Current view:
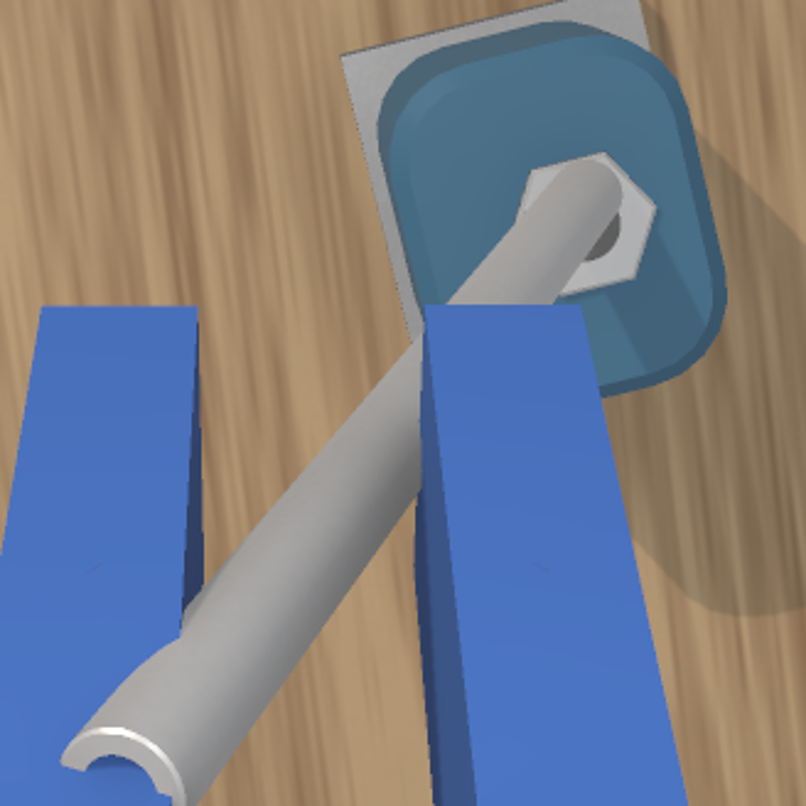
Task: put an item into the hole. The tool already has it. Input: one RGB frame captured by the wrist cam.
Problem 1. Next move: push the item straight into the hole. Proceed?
No. Swing the item's rear end 20° right and 8° toward the top of the picture, pivoting on its tip. Move the item 3.3 mm toward the bottom of the picture. Then slide it straight in.
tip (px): [587, 193]
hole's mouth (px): [583, 225]
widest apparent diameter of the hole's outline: 74 px
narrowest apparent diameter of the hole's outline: 72 px
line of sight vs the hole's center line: 12°
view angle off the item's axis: 19°
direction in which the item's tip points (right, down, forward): [0.33, -0.25, 0.91]
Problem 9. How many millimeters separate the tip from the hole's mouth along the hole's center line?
Hard to tell when looking along the axis: about 0 to 19 mm. A look from the side would settle it.
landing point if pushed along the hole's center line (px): [585, 191]
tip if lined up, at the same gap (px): [585, 227]
